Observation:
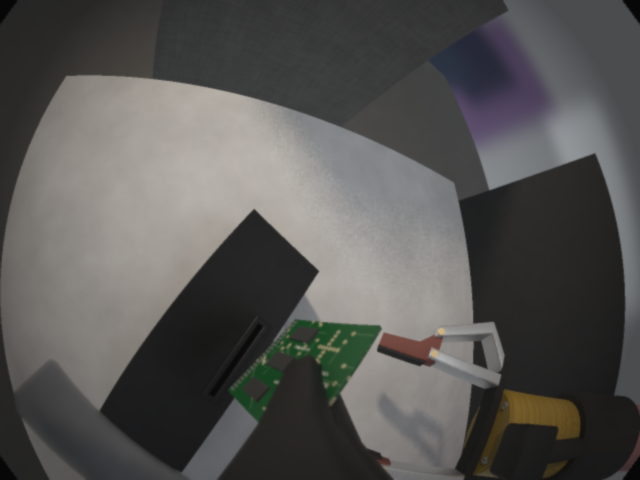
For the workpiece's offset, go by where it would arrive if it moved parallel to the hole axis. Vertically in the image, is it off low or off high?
High
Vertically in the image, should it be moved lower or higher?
Lower
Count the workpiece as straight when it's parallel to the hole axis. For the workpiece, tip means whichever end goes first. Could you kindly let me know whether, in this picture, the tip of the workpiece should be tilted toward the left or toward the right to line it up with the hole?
The tip should be tilted toward the right.
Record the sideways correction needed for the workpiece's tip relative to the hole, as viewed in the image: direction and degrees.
Right, 5°
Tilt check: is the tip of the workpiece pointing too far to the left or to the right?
left
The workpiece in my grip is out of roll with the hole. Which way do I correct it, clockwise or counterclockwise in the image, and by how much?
Counterclockwise, by 12°.
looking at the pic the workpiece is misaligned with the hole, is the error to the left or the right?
to the right
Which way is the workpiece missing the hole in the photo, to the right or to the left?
It's missing it to the right.
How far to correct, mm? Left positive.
7.4 mm
